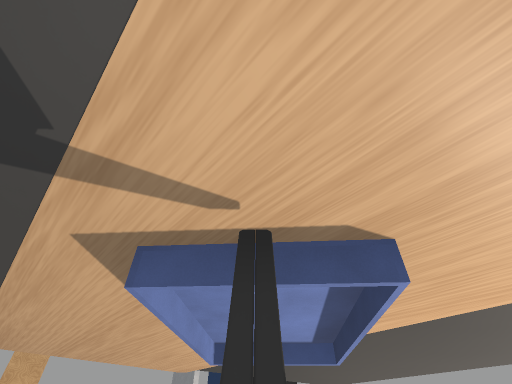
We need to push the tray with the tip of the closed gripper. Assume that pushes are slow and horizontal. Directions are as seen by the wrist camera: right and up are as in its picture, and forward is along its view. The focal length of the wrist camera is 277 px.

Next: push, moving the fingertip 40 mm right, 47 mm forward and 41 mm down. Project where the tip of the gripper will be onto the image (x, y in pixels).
[322, 290]

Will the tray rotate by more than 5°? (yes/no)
yes

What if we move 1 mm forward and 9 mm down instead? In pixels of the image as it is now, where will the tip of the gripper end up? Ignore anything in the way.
[255, 253]
